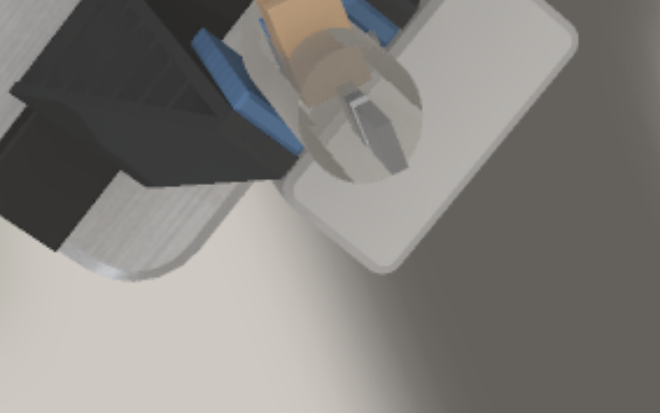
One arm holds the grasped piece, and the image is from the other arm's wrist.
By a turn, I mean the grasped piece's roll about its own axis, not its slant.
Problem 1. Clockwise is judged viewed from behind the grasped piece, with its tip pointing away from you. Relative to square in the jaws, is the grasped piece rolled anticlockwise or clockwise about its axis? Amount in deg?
29 degrees anticlockwise
